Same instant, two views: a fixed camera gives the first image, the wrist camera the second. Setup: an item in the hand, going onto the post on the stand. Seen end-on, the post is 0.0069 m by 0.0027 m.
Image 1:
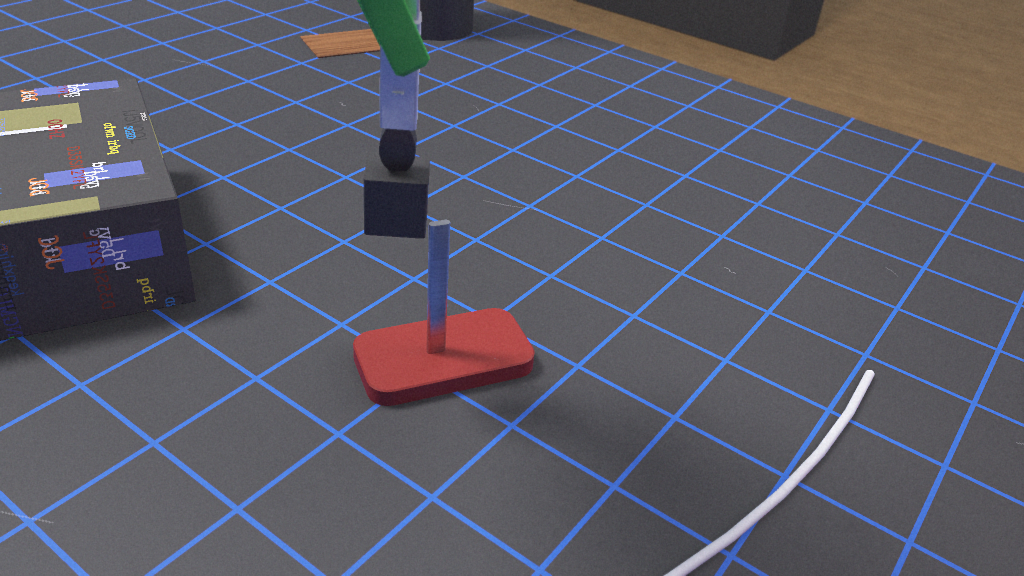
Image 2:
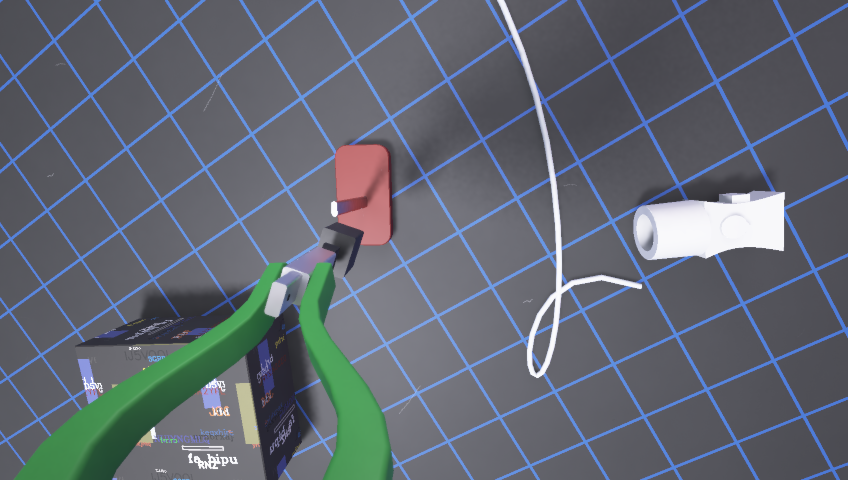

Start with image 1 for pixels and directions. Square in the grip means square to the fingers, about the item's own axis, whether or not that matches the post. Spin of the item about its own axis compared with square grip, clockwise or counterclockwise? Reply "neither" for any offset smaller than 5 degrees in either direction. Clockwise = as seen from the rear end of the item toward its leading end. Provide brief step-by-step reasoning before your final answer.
Across its leading end, its midline runs from (365, 221) to (426, 225)
Square in the fingers, that would run from (366, 227) to (425, 219)
So it's rolled about 19° clockwise
=> Clockwise
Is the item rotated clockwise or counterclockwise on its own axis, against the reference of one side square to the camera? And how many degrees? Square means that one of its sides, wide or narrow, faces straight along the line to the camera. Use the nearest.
Clockwise, 3 degrees
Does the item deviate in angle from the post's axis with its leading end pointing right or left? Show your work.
Leading end at (396, 223)
30 mm back along its center line: (398, 136)
If it were straight, that would be at (395, 130)
The difference has a component of 3.0 px right
At about 3.67 px/mm, that's 3.0 / 3.67 = 0.8 mm
Its rear end leans asin(0.8 / 30) = 2° that way, so its leading end points left
=> Left
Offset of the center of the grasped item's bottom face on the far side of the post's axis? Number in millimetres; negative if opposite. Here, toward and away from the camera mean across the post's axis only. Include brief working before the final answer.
Image 1: leading end at (396, 223), post at (439, 222)
Image 2: leading end at (344, 244), post at (334, 209)
Let g be the gap along the axis, d the offset away from image 1's camera, and s the offset to the right in image 1
s ≈ -13.1 mm
In image 1 it looks -0.5 mm out along the axis: 0.85 g + 0.53 d + 0.01 s = -0.5
In image 2 it looks -0.2 mm out along the axis: 0.36 g + 0.81 d - 0.46 s = -0.2
Solving: g = 6.0 mm, d = -10.4 mm
=> -10.4
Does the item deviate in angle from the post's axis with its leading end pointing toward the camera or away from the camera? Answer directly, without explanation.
Away
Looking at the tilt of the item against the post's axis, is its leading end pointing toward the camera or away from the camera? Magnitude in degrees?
Away, 6 degrees
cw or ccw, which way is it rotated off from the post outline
cw
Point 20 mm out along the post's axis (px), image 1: (441, 165)
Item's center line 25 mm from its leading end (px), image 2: (329, 256)
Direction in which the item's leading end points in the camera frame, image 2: [0.02, -0.17, 0.99]
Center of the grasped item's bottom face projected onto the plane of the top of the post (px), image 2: (348, 242)
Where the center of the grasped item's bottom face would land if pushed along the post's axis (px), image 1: (396, 240)
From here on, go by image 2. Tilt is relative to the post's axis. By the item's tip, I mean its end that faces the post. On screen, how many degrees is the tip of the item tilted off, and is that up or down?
2°, up
